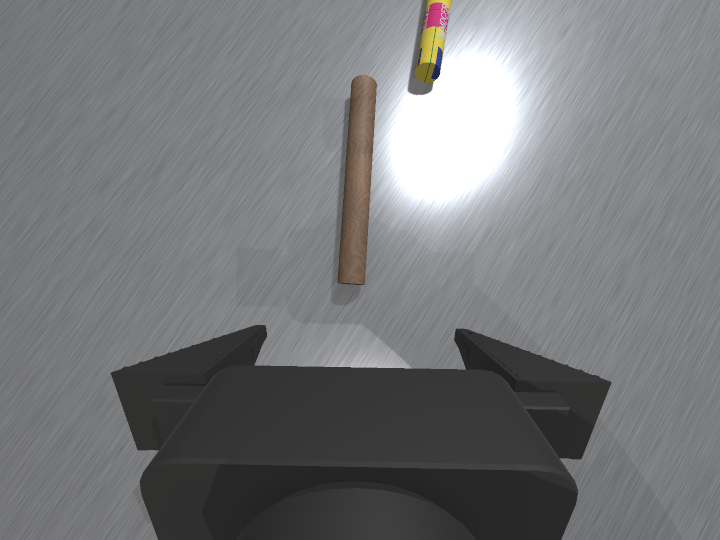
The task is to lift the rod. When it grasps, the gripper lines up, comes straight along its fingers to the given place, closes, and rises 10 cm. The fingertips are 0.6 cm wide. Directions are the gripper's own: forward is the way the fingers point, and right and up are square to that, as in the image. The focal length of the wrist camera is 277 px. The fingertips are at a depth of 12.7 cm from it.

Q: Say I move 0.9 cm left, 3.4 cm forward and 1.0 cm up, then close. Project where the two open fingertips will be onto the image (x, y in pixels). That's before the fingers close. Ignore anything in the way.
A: (269, 281) and (422, 284)

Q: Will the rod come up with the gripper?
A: No.
